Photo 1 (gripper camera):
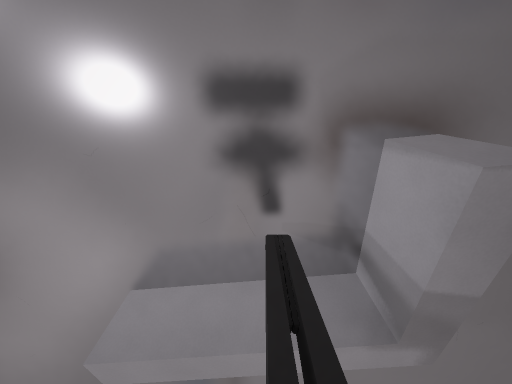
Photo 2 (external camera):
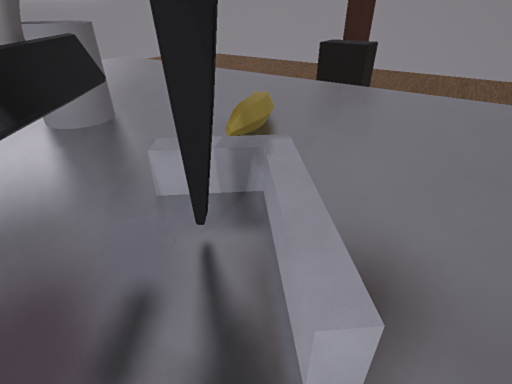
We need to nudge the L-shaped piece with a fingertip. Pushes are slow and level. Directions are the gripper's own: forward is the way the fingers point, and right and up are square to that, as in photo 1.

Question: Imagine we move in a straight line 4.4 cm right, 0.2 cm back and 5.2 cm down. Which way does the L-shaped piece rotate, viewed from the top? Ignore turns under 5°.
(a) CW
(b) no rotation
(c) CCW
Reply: a

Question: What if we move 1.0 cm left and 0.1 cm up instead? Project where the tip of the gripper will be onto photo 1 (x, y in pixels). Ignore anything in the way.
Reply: (253, 235)

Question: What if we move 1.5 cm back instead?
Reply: (282, 267)

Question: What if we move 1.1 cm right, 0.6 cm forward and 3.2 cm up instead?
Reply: (310, 157)
